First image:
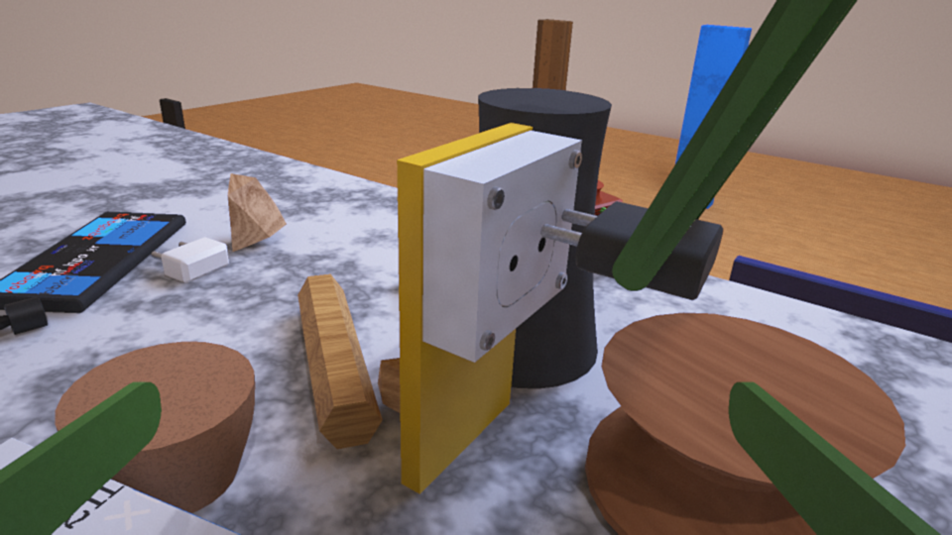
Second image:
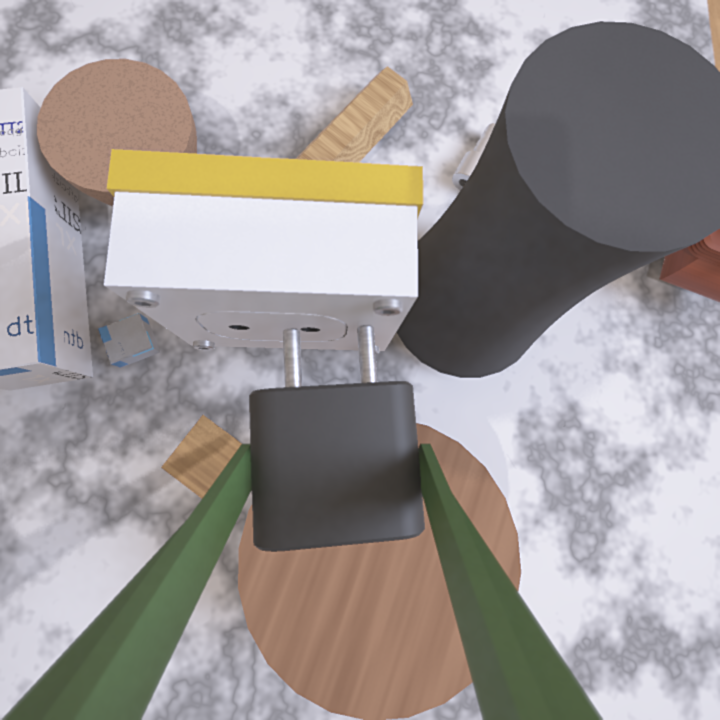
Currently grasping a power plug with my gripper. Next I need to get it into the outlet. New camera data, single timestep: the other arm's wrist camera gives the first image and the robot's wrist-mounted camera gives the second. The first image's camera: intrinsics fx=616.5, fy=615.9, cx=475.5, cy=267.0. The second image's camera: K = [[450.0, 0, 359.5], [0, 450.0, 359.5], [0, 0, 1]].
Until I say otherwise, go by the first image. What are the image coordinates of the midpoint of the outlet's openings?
(528, 253)

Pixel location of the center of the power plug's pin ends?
(553, 222)

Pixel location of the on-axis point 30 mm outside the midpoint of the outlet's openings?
(615, 279)

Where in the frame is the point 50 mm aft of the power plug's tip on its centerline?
(705, 260)

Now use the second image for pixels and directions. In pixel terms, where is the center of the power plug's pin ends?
(328, 328)

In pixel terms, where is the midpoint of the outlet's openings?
(275, 328)

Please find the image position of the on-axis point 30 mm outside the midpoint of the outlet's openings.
(269, 441)

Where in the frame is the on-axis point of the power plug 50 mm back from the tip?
(340, 531)

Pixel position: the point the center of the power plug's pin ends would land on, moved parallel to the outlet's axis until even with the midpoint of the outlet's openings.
(328, 323)

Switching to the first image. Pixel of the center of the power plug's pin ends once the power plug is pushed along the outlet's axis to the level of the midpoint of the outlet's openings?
(550, 221)

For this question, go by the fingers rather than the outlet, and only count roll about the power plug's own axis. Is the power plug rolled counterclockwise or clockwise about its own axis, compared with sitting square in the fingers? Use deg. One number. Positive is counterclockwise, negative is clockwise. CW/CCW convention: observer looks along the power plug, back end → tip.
-6

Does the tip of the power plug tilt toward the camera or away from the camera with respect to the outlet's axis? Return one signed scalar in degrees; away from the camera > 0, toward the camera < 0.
-5

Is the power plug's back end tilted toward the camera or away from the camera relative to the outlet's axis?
away

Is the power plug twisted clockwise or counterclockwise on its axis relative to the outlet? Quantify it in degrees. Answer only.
clockwise, 2°

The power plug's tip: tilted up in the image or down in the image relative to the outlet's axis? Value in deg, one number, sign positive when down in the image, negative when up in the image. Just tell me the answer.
1

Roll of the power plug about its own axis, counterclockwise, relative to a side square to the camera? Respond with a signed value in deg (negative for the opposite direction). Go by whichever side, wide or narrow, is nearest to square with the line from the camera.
21

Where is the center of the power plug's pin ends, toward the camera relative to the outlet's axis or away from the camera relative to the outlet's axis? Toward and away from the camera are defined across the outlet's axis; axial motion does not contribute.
away

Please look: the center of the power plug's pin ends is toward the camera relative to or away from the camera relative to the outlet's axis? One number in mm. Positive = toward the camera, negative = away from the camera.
-10.3

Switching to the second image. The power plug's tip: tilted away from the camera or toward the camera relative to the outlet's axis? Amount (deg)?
toward, 1°
